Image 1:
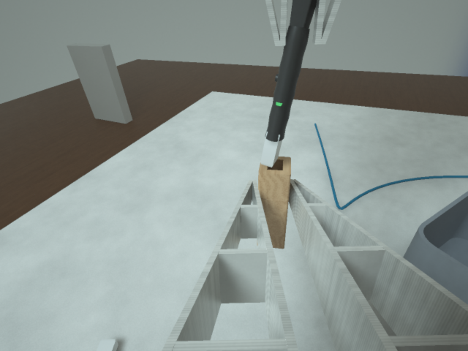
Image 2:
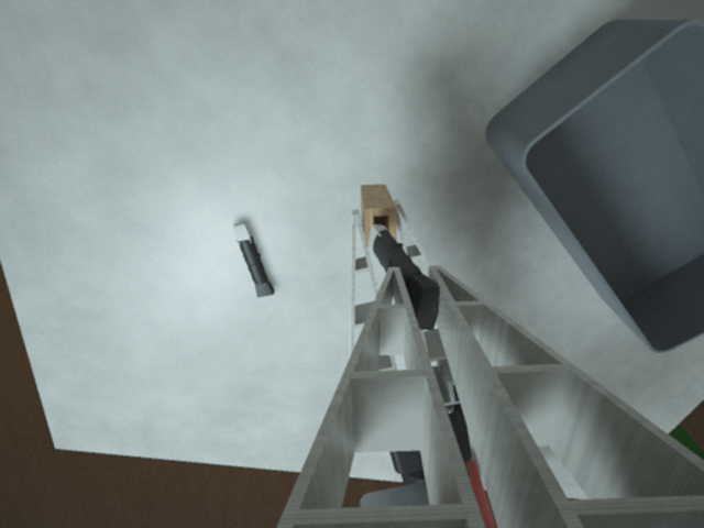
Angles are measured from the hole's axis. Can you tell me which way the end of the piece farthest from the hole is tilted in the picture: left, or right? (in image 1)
Right
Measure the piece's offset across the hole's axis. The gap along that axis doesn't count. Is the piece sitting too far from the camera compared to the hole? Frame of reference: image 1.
No
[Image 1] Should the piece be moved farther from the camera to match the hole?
Yes
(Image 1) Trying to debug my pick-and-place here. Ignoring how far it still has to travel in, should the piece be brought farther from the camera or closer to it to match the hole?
Farther
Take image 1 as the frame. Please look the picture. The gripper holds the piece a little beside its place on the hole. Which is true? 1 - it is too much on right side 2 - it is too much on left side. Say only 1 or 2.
2
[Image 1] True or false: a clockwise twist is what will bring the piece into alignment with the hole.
False
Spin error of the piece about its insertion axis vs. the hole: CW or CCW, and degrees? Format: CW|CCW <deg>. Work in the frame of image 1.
CW 12
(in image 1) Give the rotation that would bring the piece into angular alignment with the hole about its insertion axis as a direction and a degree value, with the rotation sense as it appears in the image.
anticlockwise 12 deg
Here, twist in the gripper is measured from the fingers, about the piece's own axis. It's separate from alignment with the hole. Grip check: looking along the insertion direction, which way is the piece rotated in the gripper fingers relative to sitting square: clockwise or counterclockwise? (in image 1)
Clockwise
